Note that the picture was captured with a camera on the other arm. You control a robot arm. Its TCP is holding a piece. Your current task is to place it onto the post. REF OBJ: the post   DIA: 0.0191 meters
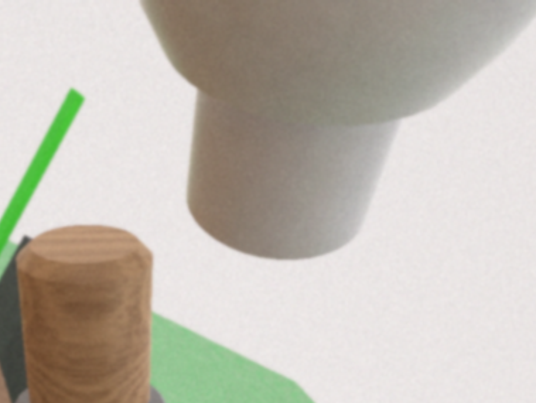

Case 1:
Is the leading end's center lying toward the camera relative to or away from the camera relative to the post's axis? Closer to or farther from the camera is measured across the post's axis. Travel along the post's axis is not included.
Away
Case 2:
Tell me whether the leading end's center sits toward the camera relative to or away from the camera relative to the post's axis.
Away
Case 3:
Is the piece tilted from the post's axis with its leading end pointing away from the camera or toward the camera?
Away
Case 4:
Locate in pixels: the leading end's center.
(275, 199)
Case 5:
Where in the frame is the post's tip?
(84, 242)
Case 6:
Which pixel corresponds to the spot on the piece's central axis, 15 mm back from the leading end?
(299, 96)
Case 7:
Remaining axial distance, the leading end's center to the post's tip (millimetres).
4.5 mm
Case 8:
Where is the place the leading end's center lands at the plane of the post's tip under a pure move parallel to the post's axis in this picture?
(271, 231)
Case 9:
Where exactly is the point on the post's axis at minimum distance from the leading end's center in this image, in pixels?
(83, 210)
